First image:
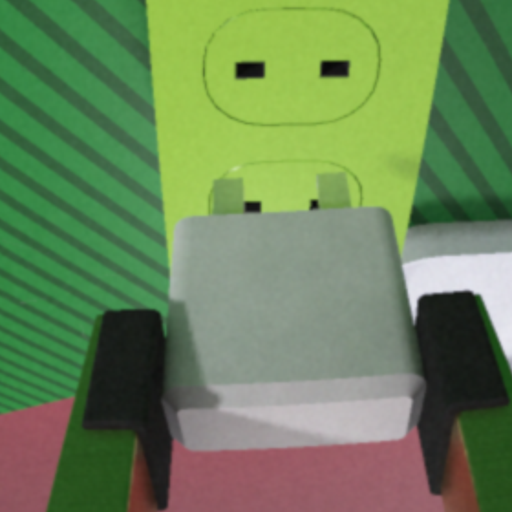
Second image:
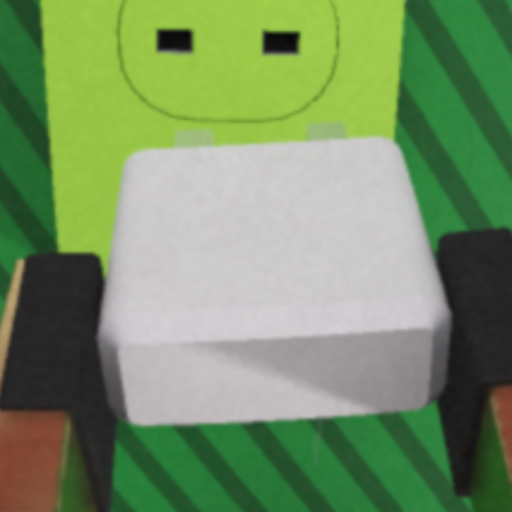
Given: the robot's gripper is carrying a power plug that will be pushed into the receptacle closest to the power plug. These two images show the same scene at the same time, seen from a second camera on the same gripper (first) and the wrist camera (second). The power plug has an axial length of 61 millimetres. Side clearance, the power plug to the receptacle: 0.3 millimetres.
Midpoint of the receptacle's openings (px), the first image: [292, 69]
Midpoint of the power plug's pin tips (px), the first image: [280, 181]
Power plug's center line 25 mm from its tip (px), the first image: [285, 266]
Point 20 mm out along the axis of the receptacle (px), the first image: [299, 117]
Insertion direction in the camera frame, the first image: [-0.05, -0.62, 0.78]
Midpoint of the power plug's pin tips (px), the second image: [259, 135]
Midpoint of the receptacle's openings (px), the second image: [227, 42]
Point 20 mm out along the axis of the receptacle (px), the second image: [225, 82]
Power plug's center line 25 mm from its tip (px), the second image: [265, 217]
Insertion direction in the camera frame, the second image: [0.03, -0.34, 0.94]
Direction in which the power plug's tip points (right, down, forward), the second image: [0.00, -0.37, 0.93]
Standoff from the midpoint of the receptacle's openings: 42 mm
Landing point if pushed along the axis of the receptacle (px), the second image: [258, 42]
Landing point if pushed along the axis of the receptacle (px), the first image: [267, 70]
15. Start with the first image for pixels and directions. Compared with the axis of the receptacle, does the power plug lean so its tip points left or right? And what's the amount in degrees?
Right, 1.5°
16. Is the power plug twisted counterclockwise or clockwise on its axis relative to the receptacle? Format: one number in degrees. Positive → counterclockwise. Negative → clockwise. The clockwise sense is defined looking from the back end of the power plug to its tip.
3.6
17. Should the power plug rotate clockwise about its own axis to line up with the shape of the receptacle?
Yes
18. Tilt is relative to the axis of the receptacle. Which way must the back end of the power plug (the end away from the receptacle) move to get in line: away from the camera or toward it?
Away from the camera
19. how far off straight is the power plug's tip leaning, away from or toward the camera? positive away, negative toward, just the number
+1.8°
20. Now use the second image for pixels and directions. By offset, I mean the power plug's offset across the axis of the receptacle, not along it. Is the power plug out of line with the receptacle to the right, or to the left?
right
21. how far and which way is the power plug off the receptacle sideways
6 mm right
